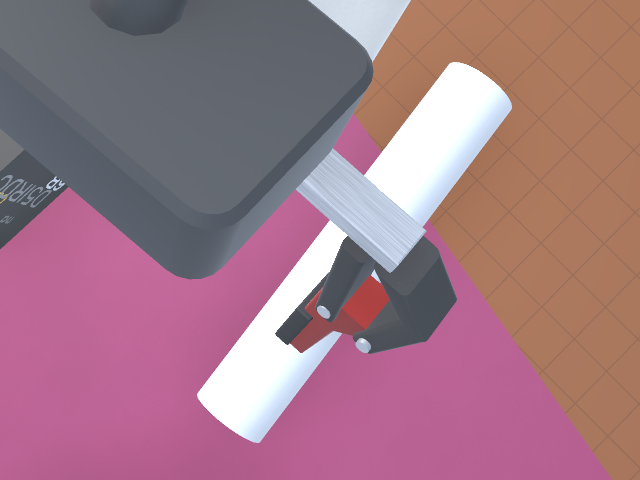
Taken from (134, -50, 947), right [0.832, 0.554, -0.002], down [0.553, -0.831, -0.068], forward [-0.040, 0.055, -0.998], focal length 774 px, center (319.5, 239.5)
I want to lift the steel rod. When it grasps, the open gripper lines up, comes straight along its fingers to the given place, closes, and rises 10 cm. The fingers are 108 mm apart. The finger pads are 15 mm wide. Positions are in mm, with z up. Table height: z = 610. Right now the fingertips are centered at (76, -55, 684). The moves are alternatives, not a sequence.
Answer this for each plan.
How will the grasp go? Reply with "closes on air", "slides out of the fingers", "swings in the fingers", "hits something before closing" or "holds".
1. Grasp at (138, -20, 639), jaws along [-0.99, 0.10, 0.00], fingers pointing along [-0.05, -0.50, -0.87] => slides out of the fingers
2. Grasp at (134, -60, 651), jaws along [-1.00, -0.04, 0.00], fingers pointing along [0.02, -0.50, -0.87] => closes on air
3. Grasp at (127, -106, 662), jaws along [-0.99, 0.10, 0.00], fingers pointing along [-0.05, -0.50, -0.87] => closes on air
